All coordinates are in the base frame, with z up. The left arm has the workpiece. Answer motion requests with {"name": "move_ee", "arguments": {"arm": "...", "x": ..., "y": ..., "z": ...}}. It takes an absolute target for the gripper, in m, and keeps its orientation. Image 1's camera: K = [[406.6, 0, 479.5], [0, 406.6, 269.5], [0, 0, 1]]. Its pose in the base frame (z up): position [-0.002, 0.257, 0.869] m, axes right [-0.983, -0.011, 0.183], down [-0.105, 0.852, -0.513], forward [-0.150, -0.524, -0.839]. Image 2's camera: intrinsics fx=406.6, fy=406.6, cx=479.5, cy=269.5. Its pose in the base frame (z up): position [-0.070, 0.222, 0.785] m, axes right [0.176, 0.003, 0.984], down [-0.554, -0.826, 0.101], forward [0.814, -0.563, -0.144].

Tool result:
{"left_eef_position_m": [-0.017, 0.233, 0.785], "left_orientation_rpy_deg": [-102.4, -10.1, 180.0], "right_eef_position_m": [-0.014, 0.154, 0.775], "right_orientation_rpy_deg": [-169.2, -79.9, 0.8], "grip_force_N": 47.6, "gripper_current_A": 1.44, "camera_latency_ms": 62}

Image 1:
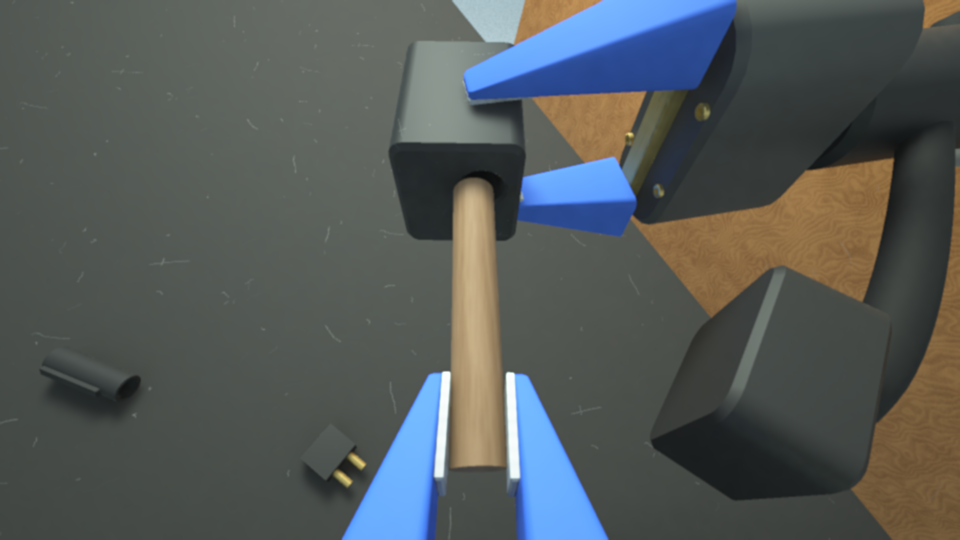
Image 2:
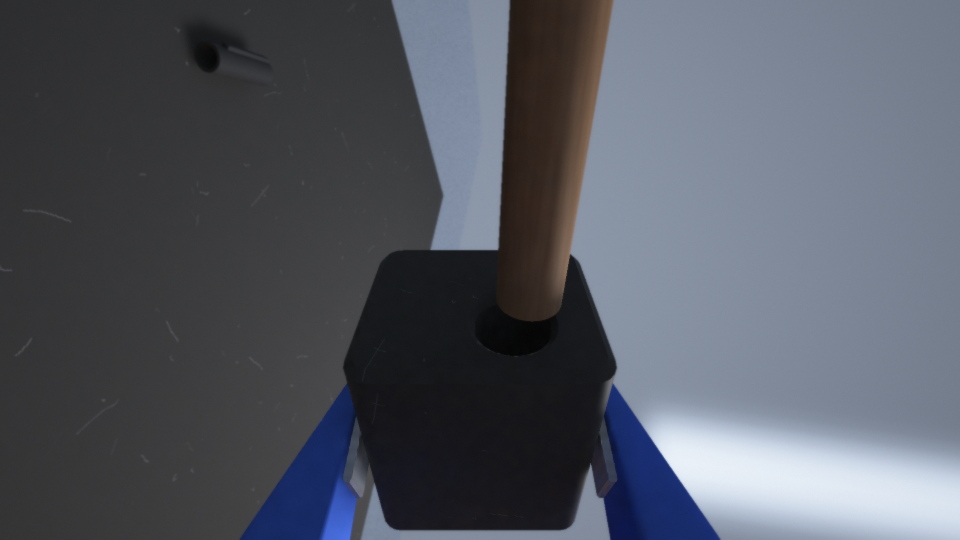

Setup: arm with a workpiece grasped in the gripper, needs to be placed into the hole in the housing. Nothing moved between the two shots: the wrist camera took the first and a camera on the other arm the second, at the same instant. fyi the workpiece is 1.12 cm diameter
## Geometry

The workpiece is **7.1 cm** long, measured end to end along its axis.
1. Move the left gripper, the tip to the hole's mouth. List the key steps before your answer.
Now at [-0.017, 0.233, 0.785]
Move by [-0.003, -0.003, -0.002]
x: -0.017 - 0.003 = -0.020
y: 0.233 - 0.003 = 0.230
z: 0.785 - 0.002 = 0.783
So: {"name": "move_ee", "arguments": {"arm": "left", "x": -0.020, "y": 0.230, "z": 0.783}}
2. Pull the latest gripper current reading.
1.44 A
